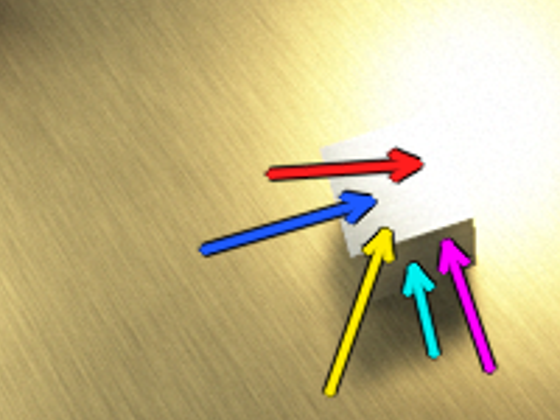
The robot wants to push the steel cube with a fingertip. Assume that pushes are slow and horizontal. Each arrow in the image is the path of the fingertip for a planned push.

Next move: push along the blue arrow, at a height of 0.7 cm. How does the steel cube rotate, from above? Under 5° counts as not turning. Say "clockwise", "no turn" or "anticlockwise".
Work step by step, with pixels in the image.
The push goes from (204, 249) to (369, 201).
In the image, it goes mostly right.
The center of mass is at (400, 208). Projected to the push's height, it's at (402, 221).
The push's line passes above the center of mass.
Pushing right, above the center of mass, turns it clockwise.
Answer: clockwise
